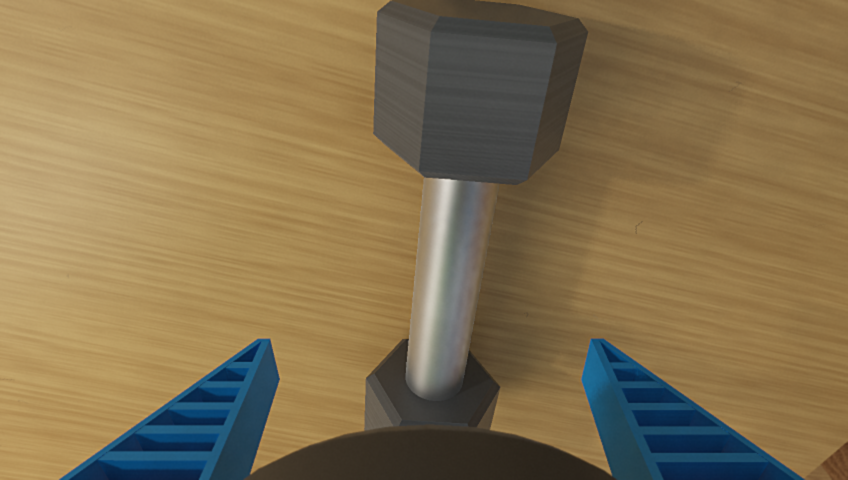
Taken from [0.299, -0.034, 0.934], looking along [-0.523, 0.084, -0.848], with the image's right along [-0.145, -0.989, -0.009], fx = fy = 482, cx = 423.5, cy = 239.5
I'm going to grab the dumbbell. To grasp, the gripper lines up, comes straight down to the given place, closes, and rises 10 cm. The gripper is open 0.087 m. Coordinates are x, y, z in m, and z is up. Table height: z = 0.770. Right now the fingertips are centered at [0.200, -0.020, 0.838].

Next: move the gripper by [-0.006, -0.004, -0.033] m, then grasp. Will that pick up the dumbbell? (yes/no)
no

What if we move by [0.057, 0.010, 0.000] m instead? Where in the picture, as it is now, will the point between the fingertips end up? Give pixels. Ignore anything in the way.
[351, 180]

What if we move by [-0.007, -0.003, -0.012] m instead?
[444, 346]

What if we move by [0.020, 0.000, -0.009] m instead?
[419, 282]

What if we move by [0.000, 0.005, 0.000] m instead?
[413, 361]

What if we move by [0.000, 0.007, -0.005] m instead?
[405, 348]

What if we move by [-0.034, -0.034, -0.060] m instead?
[522, 302]

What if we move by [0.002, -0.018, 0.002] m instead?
[495, 355]
